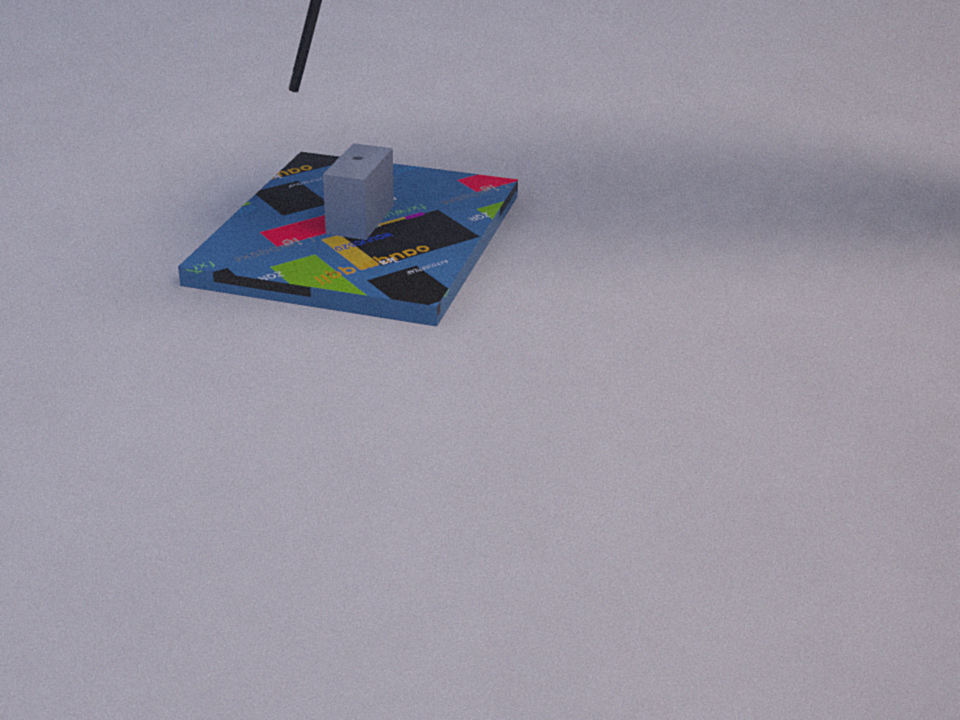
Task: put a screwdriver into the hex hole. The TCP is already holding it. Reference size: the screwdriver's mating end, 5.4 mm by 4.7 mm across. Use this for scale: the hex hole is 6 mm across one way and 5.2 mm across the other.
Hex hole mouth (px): (358, 157)

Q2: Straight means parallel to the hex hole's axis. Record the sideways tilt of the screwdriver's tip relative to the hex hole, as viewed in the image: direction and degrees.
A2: Left, 17°

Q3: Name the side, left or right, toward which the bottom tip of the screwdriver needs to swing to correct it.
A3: right
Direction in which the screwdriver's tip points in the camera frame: [-0.31, 0.79, 0.53]

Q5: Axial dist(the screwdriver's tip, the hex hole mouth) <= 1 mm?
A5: No
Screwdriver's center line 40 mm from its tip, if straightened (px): (288, 8)
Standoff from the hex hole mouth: 35.1 mm

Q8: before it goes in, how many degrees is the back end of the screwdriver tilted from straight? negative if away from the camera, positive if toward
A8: +4°

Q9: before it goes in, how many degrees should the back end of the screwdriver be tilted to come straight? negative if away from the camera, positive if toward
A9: -4°
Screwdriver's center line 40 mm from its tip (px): (313, 13)
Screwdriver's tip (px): (293, 90)

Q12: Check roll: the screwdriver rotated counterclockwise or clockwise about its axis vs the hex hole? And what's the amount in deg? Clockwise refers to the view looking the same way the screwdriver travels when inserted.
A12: Can't tell exactly from this view: somewhere between 32° clockwise and 10° counterclockwise. A closer look or another angle would help.
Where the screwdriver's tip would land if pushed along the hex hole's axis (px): (297, 158)

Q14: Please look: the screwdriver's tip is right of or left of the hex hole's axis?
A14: Left
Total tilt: 17°
